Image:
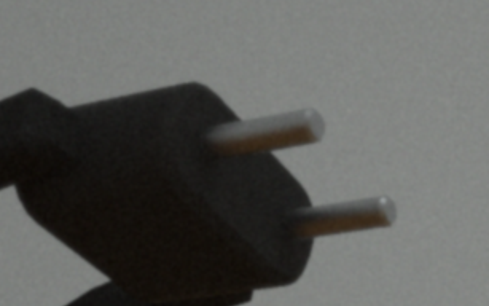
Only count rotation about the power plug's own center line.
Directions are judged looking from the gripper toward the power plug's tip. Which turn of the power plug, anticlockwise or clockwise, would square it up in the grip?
clockwise
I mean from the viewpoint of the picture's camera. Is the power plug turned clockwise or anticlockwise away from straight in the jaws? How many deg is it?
clockwise, 5 deg
